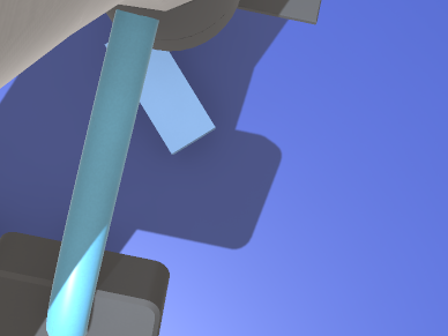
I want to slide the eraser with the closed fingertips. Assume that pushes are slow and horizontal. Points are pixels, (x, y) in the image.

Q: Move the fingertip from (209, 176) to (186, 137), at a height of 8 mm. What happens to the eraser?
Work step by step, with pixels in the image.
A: In the image, it goes mostly up.
The center of mass is at (160, 87).
The push's line passes through the center of mass.
Pushing up, through the center of mass, slides it with almost no turn.
Answer: It slides along with almost no turn.
